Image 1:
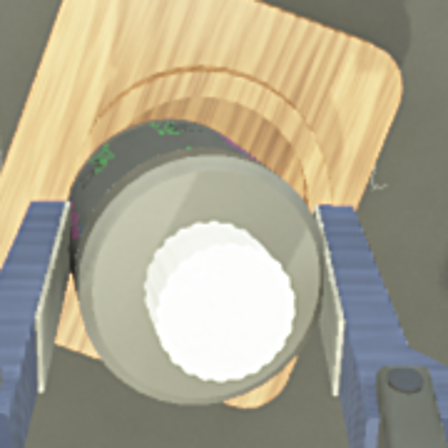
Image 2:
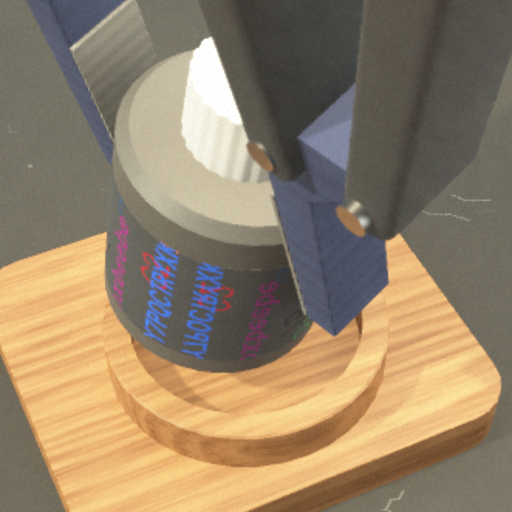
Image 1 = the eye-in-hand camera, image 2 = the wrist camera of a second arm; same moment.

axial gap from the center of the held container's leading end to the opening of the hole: 5.0 mm
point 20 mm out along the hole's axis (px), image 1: (201, 233)
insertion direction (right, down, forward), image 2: [-0.01, 0.59, 0.81]
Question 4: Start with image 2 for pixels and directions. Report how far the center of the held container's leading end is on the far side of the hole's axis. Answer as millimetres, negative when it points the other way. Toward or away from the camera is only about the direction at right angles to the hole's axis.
+4.2
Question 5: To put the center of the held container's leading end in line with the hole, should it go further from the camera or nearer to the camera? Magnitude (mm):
nearer, 4.2 mm
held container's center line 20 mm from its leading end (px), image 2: (227, 218)
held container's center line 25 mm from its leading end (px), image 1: (188, 253)
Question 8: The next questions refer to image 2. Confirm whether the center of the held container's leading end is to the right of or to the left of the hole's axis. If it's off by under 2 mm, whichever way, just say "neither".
left
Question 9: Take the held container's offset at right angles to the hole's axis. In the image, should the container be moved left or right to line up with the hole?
Right
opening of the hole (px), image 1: (200, 202)
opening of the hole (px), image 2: (246, 318)
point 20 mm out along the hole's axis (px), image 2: (244, 244)
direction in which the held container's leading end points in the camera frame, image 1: [-0.21, -0.08, 0.98]
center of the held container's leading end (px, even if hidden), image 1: (165, 217)
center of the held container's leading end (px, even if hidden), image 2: (212, 284)
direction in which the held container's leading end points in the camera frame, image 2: [-0.17, 0.49, 0.86]
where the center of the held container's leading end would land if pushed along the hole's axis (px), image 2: (213, 302)
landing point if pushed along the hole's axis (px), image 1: (165, 210)
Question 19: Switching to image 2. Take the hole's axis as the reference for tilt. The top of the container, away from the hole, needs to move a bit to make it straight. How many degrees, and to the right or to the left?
9° to the left
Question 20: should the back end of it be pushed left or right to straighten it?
left
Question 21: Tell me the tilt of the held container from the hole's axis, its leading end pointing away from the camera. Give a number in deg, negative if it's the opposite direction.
+7
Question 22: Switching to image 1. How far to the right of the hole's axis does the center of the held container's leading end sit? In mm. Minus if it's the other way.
-7.0
